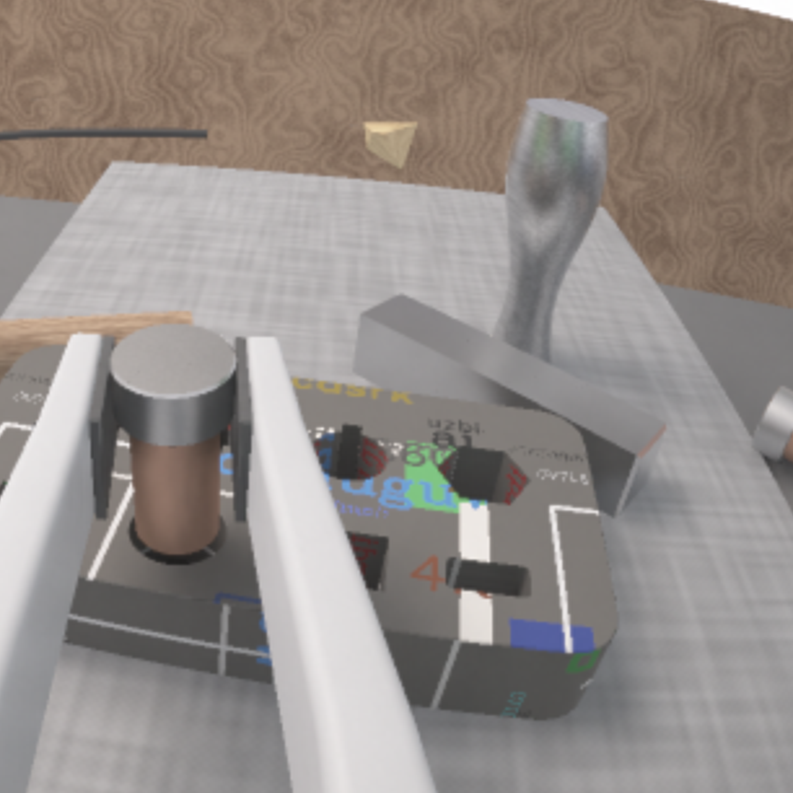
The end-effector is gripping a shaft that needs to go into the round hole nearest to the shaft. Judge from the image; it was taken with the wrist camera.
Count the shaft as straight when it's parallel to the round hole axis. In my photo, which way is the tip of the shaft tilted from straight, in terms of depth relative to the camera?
Away from the camera
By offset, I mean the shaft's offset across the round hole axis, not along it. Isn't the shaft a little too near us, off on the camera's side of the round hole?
Yes
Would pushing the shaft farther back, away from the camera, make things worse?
No
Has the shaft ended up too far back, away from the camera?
No
